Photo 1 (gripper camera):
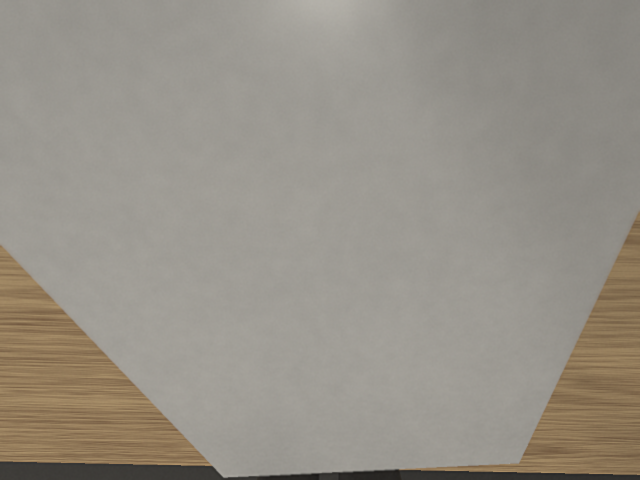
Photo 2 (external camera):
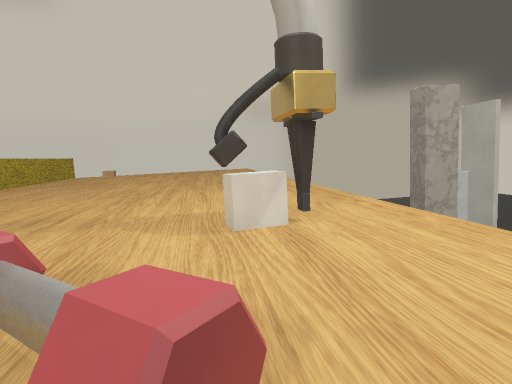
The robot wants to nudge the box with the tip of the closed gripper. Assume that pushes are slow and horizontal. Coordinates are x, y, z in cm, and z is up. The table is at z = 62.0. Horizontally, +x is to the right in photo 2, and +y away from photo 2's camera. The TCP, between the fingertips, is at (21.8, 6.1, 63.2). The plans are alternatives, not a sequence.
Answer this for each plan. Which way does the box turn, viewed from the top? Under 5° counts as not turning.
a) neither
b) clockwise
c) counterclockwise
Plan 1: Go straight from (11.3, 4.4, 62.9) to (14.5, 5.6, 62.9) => b
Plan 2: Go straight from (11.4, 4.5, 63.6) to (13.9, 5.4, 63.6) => b
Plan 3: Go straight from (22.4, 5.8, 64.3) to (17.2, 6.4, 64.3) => c
